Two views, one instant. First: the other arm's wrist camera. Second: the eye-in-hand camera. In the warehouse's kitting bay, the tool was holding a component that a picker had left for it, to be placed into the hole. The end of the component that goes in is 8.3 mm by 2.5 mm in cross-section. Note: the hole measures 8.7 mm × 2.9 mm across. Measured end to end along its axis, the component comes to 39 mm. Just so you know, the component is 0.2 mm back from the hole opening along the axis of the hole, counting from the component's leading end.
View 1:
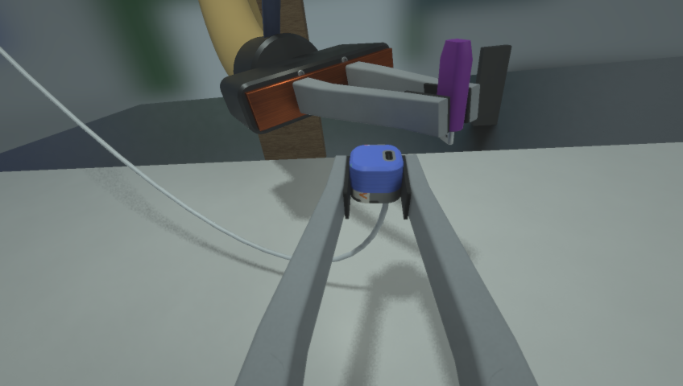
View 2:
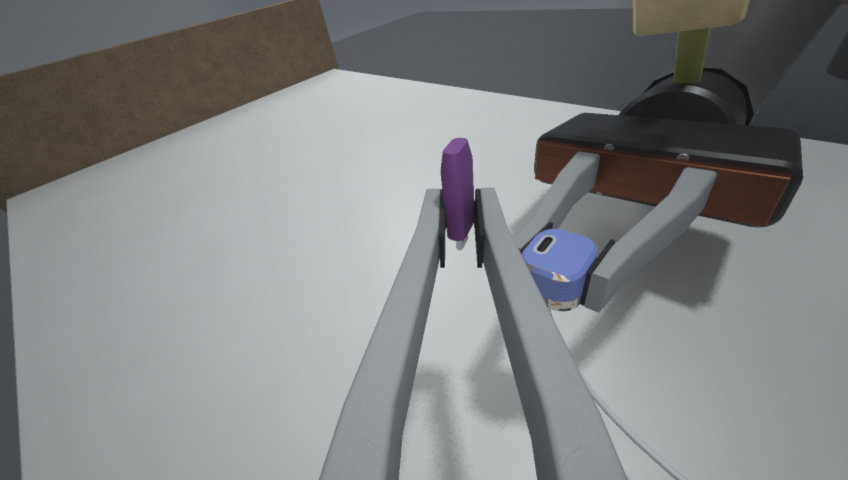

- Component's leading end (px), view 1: (446, 141)
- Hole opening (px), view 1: (388, 155)
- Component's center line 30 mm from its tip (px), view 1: (454, 67)
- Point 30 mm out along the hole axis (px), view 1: (392, 76)
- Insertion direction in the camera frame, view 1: [0.05, 0.84, 0.53]
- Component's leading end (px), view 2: (462, 243)
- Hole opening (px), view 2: (544, 244)
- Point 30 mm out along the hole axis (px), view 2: (548, 167)
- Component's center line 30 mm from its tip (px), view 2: (457, 171)
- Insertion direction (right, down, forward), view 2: [0.18, 0.76, 0.62]
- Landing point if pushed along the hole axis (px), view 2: (462, 244)
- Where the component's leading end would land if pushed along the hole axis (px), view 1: (446, 141)
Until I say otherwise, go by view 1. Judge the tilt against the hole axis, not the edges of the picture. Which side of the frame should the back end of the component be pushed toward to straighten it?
Right
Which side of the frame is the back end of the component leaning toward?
Left
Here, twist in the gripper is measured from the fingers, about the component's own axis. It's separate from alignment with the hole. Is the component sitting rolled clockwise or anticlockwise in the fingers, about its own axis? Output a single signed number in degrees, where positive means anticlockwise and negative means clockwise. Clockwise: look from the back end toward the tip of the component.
-21.1
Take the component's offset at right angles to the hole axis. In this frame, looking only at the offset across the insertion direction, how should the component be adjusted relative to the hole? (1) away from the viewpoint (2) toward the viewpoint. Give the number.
2
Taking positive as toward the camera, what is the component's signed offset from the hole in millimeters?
-18.1 mm
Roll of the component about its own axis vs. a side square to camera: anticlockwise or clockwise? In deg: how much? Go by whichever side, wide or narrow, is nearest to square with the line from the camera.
Anticlockwise, 30.8 deg
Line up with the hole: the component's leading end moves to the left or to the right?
Left
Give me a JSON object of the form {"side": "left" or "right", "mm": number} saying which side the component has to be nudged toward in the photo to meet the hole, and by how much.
{"side": "left", "mm": 22.6}
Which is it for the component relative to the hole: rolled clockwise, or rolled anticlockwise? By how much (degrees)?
Anticlockwise, 15.7 deg
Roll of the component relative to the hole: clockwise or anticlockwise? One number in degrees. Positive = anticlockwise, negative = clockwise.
15.7
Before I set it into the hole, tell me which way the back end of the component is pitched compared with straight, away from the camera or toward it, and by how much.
Toward the camera by 2.2°
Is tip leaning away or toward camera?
away
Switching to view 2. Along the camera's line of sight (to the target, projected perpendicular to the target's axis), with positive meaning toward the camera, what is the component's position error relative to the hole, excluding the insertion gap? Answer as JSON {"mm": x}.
{"mm": -2.2}
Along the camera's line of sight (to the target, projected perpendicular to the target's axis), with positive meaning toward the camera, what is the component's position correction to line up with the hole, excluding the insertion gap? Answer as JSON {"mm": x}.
{"mm": 2.2}
